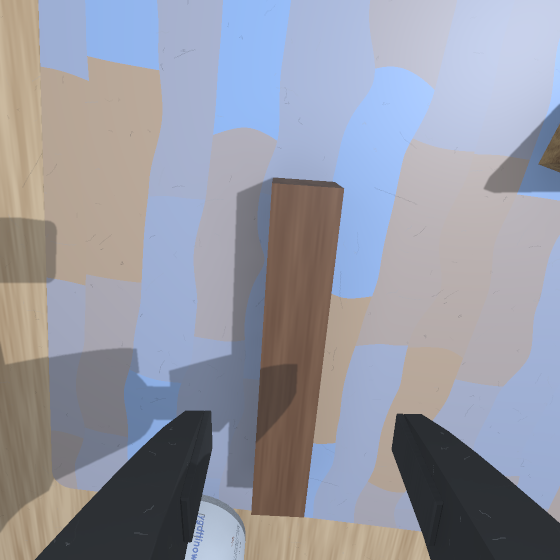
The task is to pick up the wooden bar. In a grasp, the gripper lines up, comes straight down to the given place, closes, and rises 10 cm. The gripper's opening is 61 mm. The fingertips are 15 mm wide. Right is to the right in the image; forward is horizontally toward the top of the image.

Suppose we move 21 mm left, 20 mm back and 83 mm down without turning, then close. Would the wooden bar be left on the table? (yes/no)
yes
